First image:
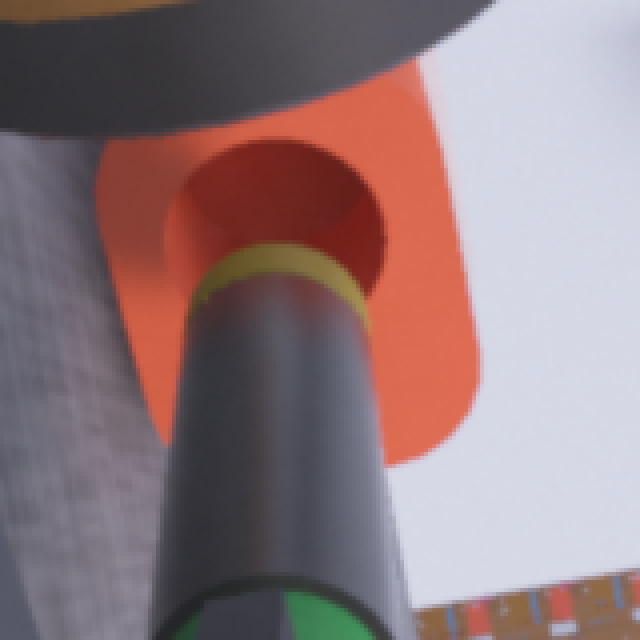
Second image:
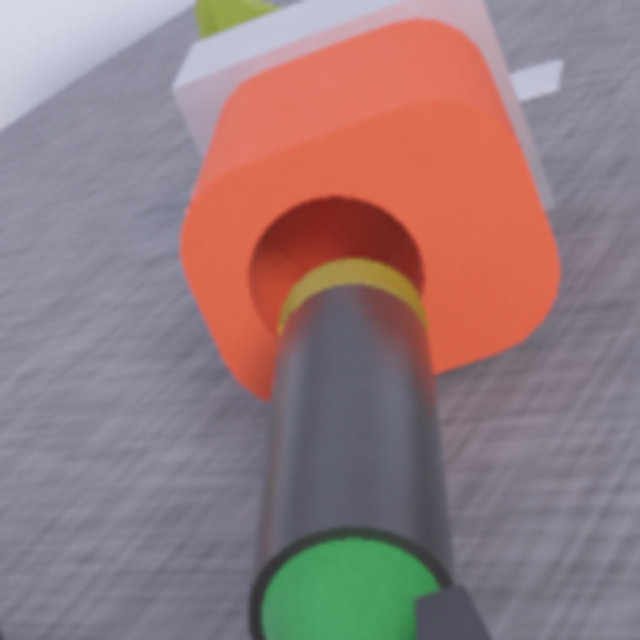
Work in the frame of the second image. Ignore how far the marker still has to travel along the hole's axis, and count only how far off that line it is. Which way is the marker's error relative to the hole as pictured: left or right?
Right
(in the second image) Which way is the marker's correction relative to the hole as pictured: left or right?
Left
